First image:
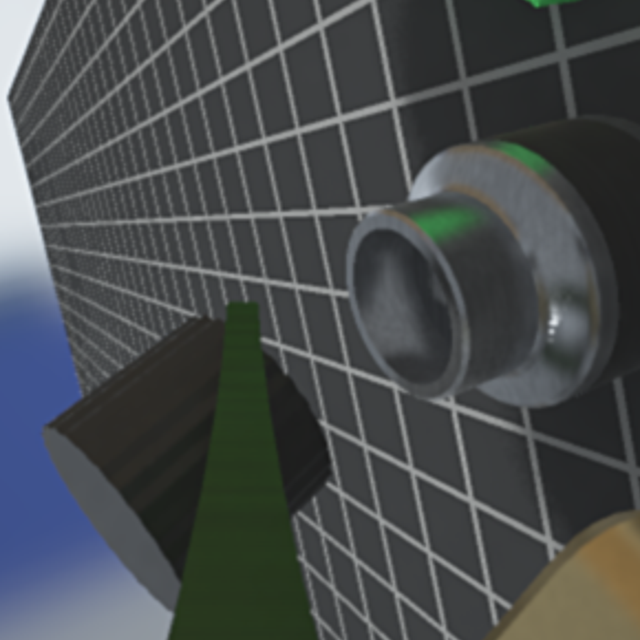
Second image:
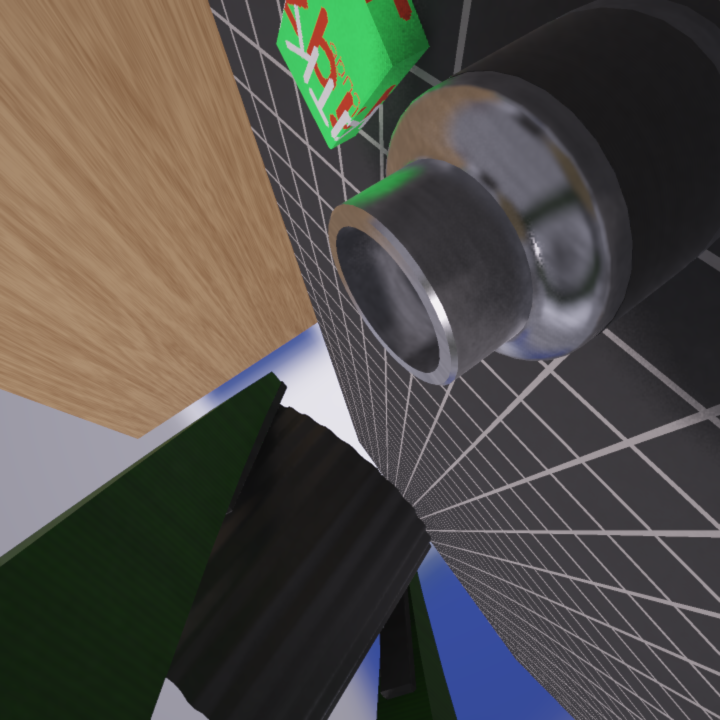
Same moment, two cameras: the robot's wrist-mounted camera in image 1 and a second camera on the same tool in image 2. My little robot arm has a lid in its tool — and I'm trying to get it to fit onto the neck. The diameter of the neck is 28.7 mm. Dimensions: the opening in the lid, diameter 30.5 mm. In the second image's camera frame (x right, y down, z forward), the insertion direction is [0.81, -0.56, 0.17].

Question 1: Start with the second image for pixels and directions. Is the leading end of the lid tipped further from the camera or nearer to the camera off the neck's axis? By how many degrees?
Further, 17°

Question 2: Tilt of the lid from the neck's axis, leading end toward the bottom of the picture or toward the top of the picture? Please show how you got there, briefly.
Leading end at (341, 478)
20 mm back along its center line: (251, 589)
If it were straight, that would be at (236, 555)
The difference has a component of 28.5 px toward the bottom of the picture
At about 6.9 px/mm, that's 28.5 / 6.9 = 4.1 mm
Its tail end leans asin(4.1 / 20) = 12° that way, so its leading end points toward the top of the picture
Answer: Up

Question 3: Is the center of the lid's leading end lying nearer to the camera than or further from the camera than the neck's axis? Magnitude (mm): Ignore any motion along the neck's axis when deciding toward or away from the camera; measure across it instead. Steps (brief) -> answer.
The second image: leading end at (341, 478), neck at (383, 304)
The first image: leading end at (251, 402), neck at (397, 306)
Let g be the gap along the axis, d the offset away from the second image's camera, and s the offset downward in the second image
s ≈ 17.8 mm
In the second image it looks 21.2 mm out along the axis: 0.95 g + 0.32 d - 0.06 s = 21.2
In the first image it looks 7.2 mm across the axis (down is positive): -0.55 d + 0.83 s = 7.2
Solving: g = 18.8 mm, d = 13.8 mm
Answer: Further, 13.8 mm

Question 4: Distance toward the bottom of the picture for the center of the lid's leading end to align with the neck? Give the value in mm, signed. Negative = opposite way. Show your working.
Leading end at (341, 478), neck at (383, 304)
Gap along the axis ≈ 18.8 mm
Pushed straight on, it lands at (429, 412)
Its miss has a component of 113.4 px toward the bottom of the picture
Scale that way ≈ 6.36 px/mm
Offset = 113.4 / 6.36 = 17.8 mm
Answer: -17.8
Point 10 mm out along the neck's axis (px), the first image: (339, 325)
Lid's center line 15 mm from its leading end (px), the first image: (181, 463)
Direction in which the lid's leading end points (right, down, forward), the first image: [0.71, -0.50, 0.50]
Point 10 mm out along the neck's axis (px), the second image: (325, 342)
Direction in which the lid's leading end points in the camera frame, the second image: [0.62, -0.64, 0.45]
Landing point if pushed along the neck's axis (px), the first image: (349, 367)

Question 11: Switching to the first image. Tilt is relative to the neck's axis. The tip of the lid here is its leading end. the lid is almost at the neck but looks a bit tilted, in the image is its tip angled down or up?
its tip is angled up.

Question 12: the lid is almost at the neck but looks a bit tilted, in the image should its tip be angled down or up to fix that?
its tip should be angled down.
